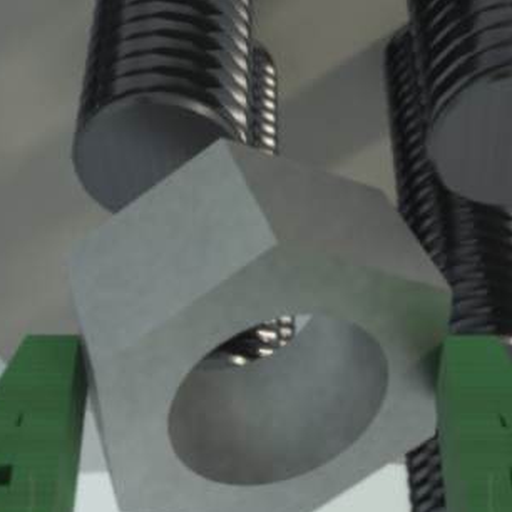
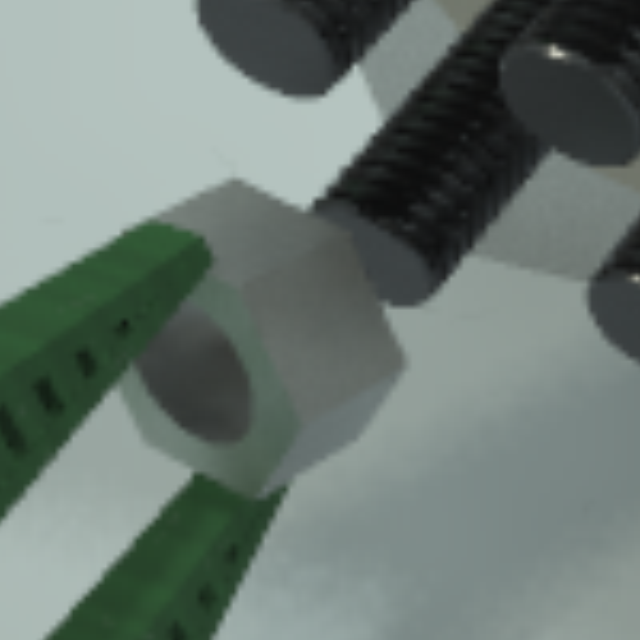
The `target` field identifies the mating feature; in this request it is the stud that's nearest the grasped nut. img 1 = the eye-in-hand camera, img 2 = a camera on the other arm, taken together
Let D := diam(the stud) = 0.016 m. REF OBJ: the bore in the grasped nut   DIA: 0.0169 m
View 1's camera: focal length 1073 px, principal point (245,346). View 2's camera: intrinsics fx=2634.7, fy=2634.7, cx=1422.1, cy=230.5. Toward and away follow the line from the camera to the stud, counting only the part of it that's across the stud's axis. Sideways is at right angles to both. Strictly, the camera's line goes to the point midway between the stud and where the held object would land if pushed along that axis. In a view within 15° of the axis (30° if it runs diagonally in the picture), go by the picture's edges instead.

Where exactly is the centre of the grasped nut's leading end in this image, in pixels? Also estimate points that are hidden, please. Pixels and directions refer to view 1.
(229,292)
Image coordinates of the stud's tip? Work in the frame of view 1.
(161,169)
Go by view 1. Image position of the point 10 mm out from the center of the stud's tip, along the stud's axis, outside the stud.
(154,253)
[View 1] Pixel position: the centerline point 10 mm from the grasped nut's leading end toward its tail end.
(265,373)
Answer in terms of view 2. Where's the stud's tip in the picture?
(366,259)
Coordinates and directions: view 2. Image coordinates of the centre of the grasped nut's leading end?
(299,308)
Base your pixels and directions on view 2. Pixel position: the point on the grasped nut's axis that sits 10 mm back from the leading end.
(219,352)
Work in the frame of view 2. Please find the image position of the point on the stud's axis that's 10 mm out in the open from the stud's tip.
(310,326)
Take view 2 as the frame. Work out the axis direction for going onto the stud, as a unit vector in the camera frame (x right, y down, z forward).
[0.32, -0.69, 0.65]
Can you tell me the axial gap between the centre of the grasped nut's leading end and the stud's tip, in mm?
12.3 mm
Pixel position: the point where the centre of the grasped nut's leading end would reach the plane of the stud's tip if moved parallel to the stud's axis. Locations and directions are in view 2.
(370,225)
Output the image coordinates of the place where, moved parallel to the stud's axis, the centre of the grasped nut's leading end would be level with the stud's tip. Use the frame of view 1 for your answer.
(232,187)
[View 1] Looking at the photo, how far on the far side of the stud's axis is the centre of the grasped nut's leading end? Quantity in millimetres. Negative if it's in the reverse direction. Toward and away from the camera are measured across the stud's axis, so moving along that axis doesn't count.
1.7
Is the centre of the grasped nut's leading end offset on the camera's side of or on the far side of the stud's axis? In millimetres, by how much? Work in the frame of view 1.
far side, 1.7 mm
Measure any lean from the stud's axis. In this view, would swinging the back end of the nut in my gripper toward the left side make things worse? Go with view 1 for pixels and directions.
No
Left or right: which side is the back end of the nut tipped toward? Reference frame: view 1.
Right
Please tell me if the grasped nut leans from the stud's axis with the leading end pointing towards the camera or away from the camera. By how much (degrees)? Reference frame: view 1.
away, 11.4°
